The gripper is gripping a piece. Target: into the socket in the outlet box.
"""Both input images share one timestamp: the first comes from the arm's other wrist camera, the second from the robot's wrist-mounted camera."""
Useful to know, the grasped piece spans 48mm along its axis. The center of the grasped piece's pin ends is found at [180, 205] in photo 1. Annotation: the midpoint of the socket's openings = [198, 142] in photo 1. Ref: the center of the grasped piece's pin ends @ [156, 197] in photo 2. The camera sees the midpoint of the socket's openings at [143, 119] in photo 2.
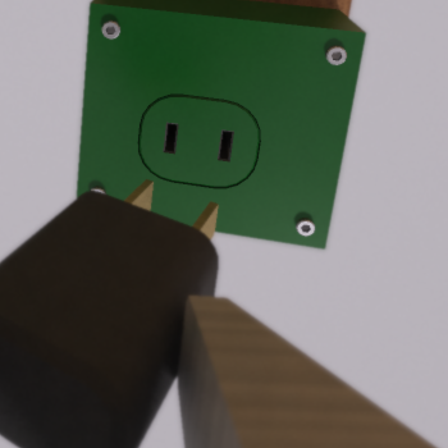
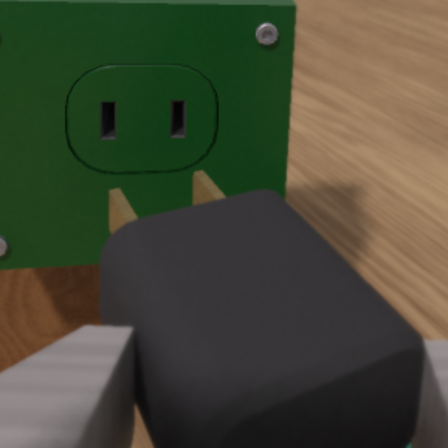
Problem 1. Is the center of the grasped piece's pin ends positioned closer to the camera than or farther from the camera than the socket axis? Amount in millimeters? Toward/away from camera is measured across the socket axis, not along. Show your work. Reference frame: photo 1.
Photo 1: tip at [180, 205], socket at [198, 142]
Photo 2: tip at [156, 197], socket at [143, 119]
Let g be the gap along the axis, d the offset away from photo 1's camera, and s the offset to the right in photo 1
s ≈ -3.3 mm
In photo 1 it looks 11.6 mm out along the axis: 0.43 g + 0.9 d + 0.03 s = 11.6
In photo 2 it looks 11.2 mm out along the axis: 0.41 g - 0.9 d + 0.18 s = 11.2
Solving: g = 28.0 mm, d = -0.4 mm
=> Closer, 0.4 mm

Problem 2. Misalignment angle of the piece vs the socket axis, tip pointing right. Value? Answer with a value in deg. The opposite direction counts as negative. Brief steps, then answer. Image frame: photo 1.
Tip at [180, 205]
30 mm back along its center line: [98, 303]
If it were straight, that would be at [173, 328]
The difference has a component of 76.7 px left
At about 7.35 px/mm, that's 76.7 / 7.35 = 10.4 mm
Its rear end leans asin(10.4 / 30) = 20° that way, so its tip points right
=> 20

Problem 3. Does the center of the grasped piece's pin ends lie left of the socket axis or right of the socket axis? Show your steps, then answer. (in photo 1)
Tip at [180, 205], socket at [198, 142]
Gap along the axis ≈ 28.2 mm
Pushed straight in, it lands at [183, 139]
Its miss has a component of 14.5 px left
Scale that way ≈ 4.34 px/mm
Offset = 14.5 / 4.34 = 3.3 mm
=> Left

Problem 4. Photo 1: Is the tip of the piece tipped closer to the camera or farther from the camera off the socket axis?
Farther
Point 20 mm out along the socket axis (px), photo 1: [198, 186]
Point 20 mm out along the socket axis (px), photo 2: [136, 171]
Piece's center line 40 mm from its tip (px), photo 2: [285, 384]
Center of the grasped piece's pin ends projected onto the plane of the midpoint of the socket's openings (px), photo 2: [162, 120]

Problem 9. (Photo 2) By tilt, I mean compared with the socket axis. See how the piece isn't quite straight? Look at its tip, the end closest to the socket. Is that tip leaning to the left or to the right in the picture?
Left

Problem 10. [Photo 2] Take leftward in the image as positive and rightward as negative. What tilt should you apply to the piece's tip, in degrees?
-20°

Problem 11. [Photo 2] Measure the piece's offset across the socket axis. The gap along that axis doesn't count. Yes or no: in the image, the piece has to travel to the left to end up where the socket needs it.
Yes
